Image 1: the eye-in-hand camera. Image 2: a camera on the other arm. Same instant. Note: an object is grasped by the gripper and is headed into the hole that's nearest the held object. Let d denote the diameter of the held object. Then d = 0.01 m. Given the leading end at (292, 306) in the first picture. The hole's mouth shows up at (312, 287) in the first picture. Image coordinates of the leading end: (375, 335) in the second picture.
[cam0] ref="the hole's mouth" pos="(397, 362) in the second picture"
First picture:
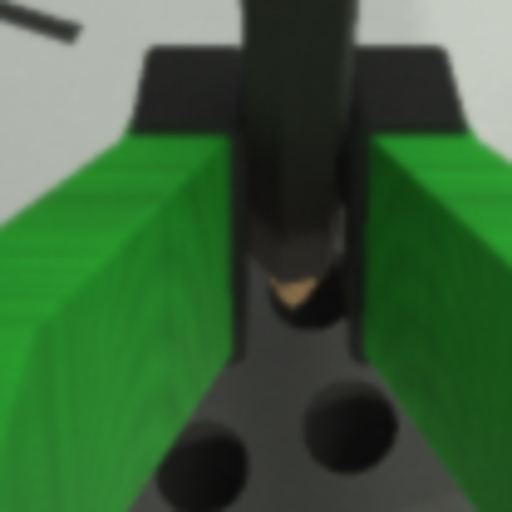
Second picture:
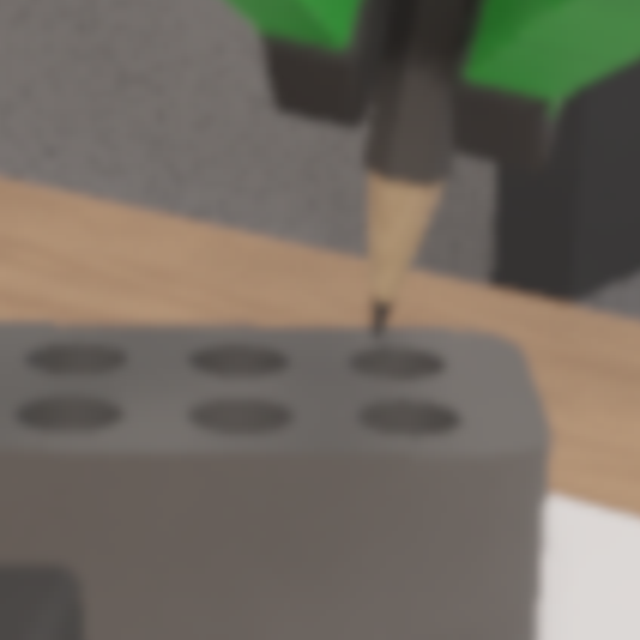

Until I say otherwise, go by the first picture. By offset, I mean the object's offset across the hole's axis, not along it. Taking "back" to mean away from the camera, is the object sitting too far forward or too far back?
too far forward
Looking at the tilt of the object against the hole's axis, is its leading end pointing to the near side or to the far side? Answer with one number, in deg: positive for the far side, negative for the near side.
4
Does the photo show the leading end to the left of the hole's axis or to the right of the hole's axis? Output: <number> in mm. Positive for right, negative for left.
-3.1
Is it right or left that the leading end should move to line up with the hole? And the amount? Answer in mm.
right, 3.1 mm
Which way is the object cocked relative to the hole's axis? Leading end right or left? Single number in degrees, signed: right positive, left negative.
-8
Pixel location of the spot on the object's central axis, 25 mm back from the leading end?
(294, 224)
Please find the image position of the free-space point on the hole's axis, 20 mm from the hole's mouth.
(289, 219)
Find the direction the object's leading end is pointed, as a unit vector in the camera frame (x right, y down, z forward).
[0.00, 0.48, 0.88]
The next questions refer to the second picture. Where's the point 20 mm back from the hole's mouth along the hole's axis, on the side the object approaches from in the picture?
(403, 193)
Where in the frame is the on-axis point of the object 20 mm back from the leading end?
(406, 167)
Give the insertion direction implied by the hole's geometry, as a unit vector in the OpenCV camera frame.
[-0.05, 0.91, 0.42]
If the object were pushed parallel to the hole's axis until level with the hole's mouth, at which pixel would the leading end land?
(374, 373)
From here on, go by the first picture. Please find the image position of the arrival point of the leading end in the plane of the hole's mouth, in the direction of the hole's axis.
(297, 320)
